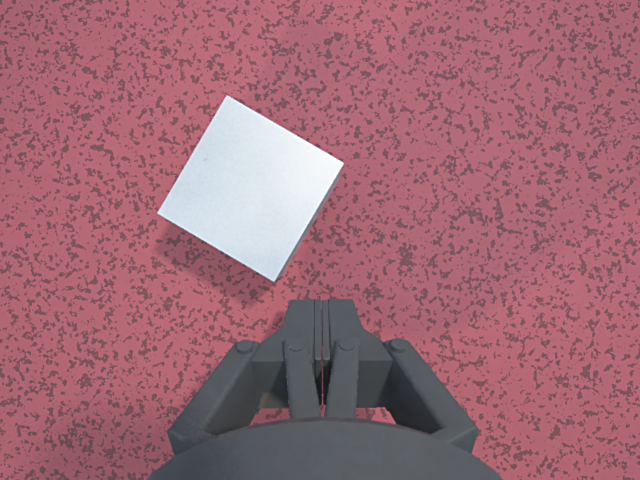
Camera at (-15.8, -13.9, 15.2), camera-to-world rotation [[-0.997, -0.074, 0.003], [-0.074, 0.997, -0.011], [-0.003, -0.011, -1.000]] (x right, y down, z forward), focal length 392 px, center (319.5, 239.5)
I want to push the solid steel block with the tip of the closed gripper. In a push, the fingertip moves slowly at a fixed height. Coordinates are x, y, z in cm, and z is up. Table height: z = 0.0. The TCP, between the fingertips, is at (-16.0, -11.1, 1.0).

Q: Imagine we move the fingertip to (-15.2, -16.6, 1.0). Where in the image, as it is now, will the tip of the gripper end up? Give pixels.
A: (310, 168)

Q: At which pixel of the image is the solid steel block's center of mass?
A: (258, 194)

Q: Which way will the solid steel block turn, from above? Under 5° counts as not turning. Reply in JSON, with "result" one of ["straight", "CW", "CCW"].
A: {"result": "CCW"}
